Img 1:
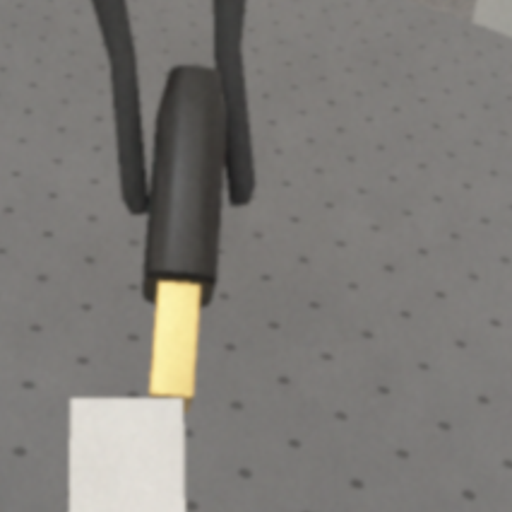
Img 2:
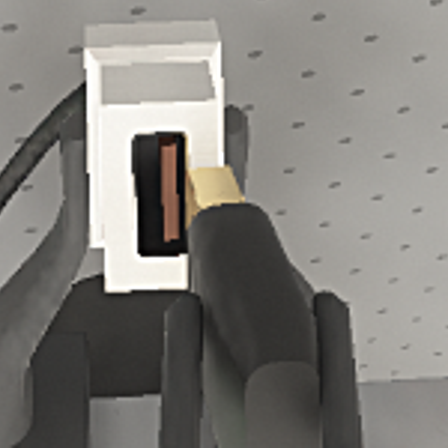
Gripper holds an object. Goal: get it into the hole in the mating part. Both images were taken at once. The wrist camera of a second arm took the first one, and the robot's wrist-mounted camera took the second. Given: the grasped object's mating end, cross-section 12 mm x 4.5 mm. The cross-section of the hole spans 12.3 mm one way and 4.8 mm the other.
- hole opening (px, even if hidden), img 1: (126, 414)
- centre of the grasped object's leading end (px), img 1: (169, 404)
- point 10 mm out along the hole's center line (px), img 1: (126, 322)
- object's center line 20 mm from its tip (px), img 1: (183, 222)
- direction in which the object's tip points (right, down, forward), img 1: [-0.09, 0.93, -0.34]
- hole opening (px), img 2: (161, 196)
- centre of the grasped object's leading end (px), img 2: (208, 224)
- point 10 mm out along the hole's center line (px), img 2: (165, 238)
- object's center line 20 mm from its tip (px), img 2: (244, 324)
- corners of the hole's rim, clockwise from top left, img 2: (135, 136), (184, 134), (187, 255), (138, 258)
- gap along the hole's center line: 0.5 mm
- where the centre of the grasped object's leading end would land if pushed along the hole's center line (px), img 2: (208, 222)
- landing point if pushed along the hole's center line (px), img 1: (169, 409)

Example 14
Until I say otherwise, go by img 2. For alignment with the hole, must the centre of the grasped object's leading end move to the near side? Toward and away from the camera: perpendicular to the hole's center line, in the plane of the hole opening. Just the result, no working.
yes

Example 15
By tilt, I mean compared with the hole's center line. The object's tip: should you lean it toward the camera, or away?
away

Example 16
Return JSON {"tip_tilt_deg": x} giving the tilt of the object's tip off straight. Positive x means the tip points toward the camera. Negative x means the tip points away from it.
{"tip_tilt_deg": 2.8}

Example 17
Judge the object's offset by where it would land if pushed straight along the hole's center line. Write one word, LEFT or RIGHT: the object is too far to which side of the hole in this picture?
RIGHT

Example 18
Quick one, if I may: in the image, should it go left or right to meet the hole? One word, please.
left

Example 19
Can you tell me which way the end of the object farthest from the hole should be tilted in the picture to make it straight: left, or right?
Left

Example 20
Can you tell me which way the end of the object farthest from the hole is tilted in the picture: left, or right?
Right
